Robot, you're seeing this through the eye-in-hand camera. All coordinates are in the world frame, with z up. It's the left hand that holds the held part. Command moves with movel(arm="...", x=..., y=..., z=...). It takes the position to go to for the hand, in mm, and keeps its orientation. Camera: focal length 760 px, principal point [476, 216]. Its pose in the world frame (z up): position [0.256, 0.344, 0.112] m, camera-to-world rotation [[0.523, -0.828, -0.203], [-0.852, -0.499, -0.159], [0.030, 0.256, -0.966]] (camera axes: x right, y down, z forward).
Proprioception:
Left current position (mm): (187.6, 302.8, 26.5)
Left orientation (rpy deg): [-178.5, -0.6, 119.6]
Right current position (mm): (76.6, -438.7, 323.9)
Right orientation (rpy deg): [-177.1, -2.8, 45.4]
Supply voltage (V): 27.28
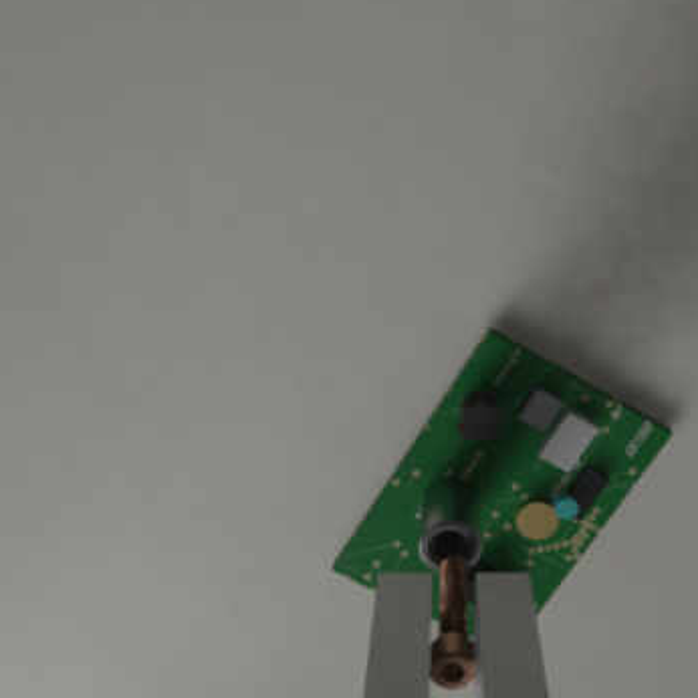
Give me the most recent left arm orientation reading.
[-178.5, -0.6, 119.6]
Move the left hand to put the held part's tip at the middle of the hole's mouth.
movel(arm="left", x=189.6, y=304.7, z=26.3)
